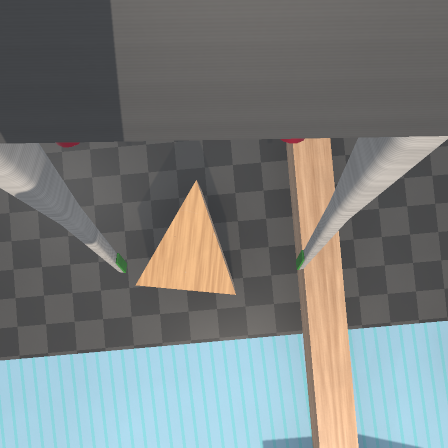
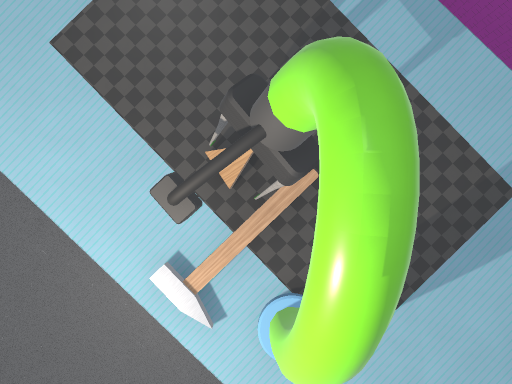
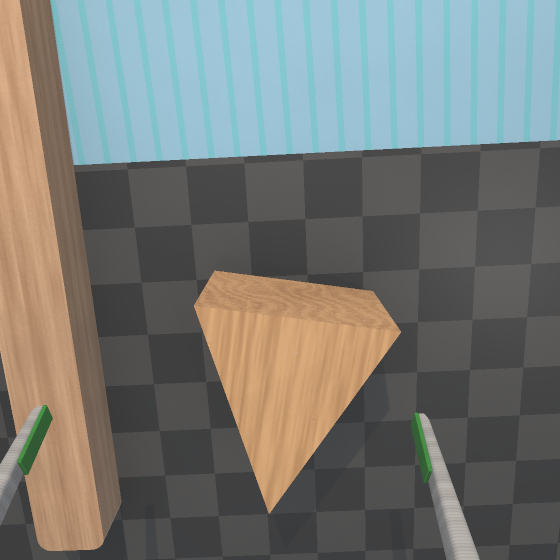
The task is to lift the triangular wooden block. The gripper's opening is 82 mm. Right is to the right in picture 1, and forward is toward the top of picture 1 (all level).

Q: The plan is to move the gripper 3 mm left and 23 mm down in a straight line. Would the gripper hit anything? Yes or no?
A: No
